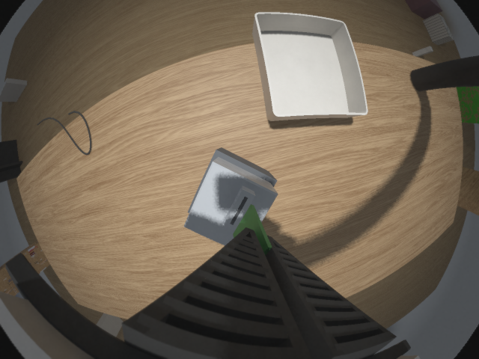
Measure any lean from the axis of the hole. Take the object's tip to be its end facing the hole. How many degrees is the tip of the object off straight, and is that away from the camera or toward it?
15°, toward the camera

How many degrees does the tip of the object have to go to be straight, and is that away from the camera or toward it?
15°, away from the camera

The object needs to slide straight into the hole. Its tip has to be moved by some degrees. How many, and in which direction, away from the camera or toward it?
15 degrees, away from the camera.

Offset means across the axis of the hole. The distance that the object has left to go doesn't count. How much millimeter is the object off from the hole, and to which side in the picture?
2.6 mm to the right

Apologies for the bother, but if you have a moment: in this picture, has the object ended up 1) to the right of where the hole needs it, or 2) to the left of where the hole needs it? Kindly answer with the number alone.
1

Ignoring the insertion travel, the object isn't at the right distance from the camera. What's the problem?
It's too close to the camera.

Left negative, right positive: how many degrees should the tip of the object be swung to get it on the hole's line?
10°

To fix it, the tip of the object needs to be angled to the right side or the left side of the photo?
It needs to be angled to the right side.

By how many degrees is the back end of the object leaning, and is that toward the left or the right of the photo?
10°, toward the right.
